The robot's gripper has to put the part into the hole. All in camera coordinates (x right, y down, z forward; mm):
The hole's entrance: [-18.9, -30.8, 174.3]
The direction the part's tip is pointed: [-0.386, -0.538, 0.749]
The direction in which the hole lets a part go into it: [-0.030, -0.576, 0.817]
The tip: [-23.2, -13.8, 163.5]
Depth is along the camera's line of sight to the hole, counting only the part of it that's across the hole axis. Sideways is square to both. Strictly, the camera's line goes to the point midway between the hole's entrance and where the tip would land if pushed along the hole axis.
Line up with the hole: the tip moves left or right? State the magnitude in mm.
right, 3.1 mm

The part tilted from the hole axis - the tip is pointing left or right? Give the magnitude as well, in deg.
left, 21 degrees

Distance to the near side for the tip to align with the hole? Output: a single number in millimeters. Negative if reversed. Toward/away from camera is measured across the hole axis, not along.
+8.5
